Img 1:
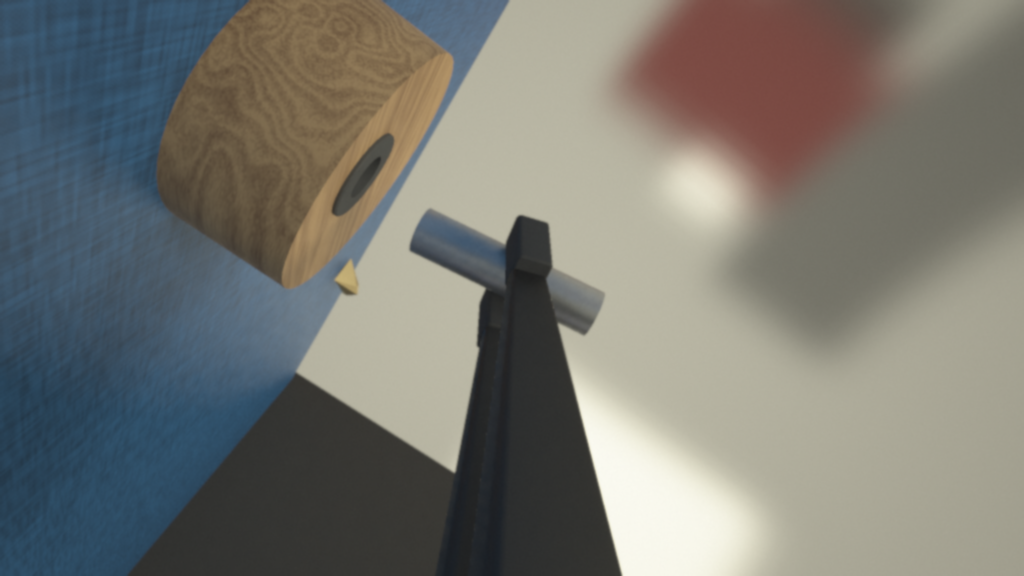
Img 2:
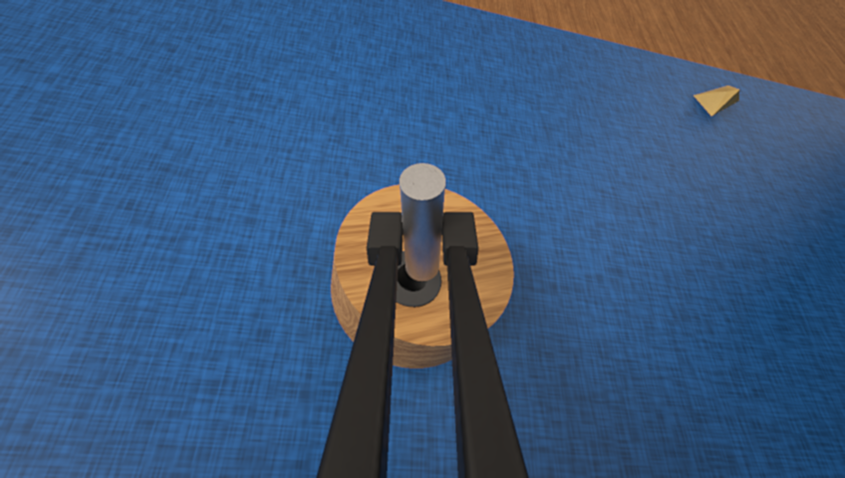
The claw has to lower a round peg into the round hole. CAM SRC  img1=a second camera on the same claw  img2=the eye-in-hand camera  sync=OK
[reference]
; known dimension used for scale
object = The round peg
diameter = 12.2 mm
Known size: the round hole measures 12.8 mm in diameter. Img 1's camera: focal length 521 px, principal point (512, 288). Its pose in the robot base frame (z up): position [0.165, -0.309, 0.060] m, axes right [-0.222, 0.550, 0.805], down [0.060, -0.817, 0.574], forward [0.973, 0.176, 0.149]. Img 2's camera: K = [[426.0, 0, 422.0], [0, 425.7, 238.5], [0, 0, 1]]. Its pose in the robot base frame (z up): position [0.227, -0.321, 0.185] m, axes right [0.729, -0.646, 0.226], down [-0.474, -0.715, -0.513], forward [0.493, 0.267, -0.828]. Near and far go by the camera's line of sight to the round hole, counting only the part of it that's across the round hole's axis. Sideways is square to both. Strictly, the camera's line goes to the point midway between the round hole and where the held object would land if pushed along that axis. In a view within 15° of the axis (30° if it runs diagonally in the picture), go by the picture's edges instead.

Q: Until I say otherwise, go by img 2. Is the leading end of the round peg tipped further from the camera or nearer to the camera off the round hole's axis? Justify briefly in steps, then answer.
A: Leading end at (422, 265)
30 mm back along its center line: (422, 220)
If it were straight, that would be at (444, 220)
The difference has a component of 8.2 px nearer to the camera
At about 2.65 px/mm, that's 8.2 / 2.65 = 3.1 mm
Its rear end leans asin(3.1 / 30) = 6° that way, so its leading end points further from the camera
So: further

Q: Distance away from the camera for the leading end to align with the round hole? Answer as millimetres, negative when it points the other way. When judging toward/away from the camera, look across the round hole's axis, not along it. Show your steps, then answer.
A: Img 2: leading end at (422, 265), round hole at (412, 277)
Img 1: leading end at (420, 230), round hole at (366, 177)
Let g be the gap along the axis, d the offset away from img 2's camera, and s the offset to the right in img 2
s ≈ 1.7 mm
In img 2 it looks 5.3 mm out along the axis: 0.48 g + 0.88 d - 0.01 s = 5.3
In img 1 it looks 17.9 mm out along the axis: 0.98 g + 0.18 d + 0.05 s = 17.9
Solving: g = 19.0 mm, d = -4.3 mm
So: +4.3

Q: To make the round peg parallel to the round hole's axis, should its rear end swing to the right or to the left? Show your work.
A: Leading end at (422, 265)
30 mm back along its center line: (422, 220)
If it were straight, that would be at (444, 220)
The difference has a component of 20.2 px to the left
At about 3.32 px/mm, that's 20.2 / 3.32 = 6.1 mm
Its rear end leans asin(6.1 / 30) = 12° that way, so its leading end points to the right
So: right

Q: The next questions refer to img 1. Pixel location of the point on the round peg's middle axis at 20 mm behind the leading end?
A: (491, 264)

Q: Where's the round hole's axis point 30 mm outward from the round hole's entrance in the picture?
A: (462, 246)

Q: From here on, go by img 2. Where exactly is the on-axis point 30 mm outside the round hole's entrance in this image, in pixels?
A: (429, 238)

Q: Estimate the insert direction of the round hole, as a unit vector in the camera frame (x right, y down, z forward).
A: [-0.23, 0.51, 0.83]

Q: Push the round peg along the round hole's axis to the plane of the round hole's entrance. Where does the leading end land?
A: (411, 287)

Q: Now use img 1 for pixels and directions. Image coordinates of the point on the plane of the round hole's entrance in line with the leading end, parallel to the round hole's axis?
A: (357, 184)

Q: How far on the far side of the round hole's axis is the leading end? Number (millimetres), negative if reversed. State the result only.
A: -3.8

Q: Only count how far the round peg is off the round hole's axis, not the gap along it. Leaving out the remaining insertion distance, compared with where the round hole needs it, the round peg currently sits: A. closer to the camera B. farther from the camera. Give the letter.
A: A

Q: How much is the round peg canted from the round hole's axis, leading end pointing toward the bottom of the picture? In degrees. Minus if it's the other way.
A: +10

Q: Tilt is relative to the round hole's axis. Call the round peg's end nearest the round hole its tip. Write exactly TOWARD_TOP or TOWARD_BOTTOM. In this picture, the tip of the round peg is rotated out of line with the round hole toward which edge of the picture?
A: TOWARD_BOTTOM
